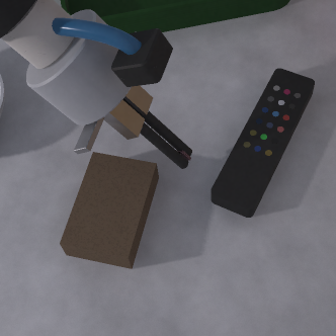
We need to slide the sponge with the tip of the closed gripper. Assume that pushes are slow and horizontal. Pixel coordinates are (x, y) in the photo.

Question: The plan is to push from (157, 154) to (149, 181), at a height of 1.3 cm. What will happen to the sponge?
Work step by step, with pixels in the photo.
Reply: In the photo, it goes mostly down.
The center of mass is at (111, 208).
The push's line passes right of the center of mass.
Pushing down, right of the center of mass, turns it clockwise.
Answer: It slides, and turns clockwise by about 10° (seen from above).
